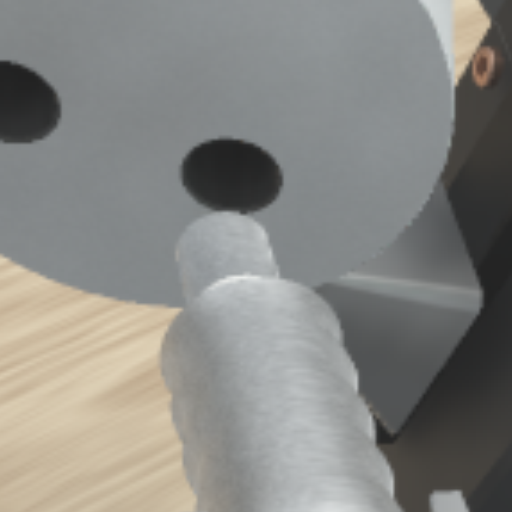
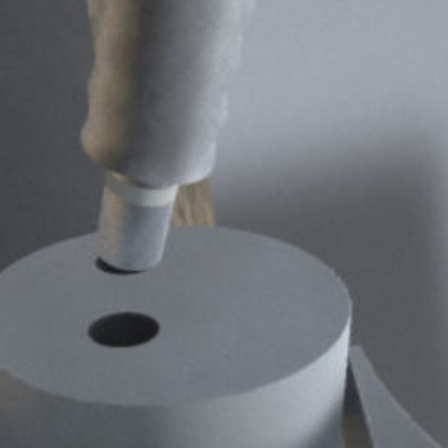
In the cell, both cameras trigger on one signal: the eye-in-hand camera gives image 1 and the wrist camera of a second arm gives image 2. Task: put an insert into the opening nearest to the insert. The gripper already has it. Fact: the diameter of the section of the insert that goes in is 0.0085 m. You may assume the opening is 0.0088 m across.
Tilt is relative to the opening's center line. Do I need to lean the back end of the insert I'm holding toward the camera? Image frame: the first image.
No.
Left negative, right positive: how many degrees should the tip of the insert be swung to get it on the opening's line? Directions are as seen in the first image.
13°
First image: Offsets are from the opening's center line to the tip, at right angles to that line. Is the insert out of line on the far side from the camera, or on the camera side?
On the camera side, 1.5 mm.
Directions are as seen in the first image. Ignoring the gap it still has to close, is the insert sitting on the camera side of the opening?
Yes
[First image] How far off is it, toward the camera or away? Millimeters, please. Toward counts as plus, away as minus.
+1.5 mm
